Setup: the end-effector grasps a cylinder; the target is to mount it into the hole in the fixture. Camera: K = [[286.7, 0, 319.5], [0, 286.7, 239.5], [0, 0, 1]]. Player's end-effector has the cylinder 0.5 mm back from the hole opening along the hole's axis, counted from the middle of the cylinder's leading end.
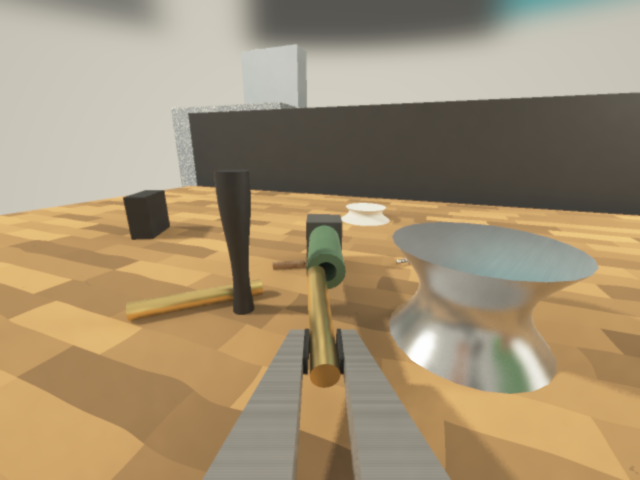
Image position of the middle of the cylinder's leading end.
[316, 273]
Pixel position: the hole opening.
[326, 271]
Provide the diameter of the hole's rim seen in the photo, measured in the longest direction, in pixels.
21
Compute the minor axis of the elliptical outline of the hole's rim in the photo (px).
19
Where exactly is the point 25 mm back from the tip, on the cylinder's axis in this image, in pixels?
[317, 293]
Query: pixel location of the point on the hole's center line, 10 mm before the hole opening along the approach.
[326, 278]
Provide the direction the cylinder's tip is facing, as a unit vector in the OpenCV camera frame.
[-0.05, -0.34, 0.94]
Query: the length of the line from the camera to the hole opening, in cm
19.1 cm
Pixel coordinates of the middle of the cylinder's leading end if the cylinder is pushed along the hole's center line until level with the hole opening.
[316, 273]
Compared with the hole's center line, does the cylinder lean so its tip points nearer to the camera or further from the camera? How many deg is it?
2 degrees nearer
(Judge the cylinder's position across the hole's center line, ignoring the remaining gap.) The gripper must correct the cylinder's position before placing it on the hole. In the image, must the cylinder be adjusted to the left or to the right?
To the right
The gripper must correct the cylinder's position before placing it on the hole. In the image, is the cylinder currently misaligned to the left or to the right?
To the left
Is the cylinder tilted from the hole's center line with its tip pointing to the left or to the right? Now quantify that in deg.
3 degrees left
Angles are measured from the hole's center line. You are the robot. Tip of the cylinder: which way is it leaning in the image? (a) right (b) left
b
